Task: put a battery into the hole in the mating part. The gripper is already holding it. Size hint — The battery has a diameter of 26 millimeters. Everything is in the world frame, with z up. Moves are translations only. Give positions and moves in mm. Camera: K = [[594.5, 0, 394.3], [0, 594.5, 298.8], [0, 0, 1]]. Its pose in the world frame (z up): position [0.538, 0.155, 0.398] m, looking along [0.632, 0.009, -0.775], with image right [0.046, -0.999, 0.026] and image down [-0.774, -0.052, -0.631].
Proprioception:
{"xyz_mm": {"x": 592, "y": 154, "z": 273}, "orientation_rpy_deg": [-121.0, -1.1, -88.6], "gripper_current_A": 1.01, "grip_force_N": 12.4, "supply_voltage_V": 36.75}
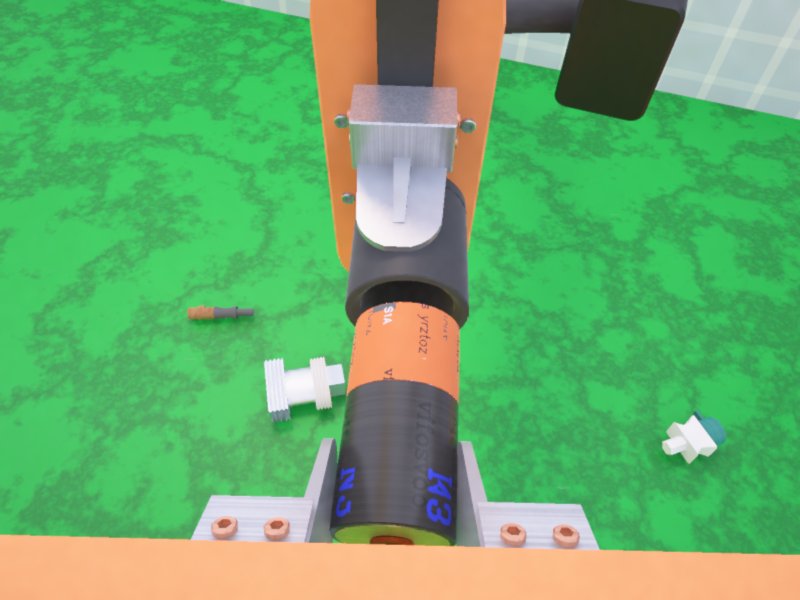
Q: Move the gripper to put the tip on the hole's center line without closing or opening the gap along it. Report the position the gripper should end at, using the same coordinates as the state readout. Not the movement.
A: {"x": 593, "y": 154, "z": 261}
